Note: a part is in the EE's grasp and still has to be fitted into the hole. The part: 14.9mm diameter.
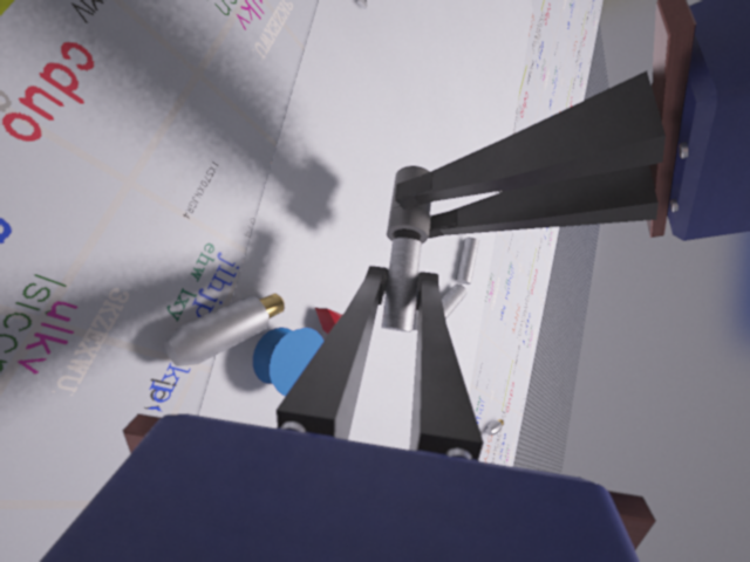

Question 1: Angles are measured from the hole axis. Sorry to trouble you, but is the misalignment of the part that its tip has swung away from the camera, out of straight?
No

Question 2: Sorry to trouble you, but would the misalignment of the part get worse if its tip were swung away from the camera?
No

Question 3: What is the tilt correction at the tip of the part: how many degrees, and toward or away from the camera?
10.2° away from the camera

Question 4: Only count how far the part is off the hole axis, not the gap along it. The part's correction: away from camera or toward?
Away from the camera.

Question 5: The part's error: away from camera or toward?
Toward the camera.

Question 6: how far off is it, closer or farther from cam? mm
closer, 12.1 mm
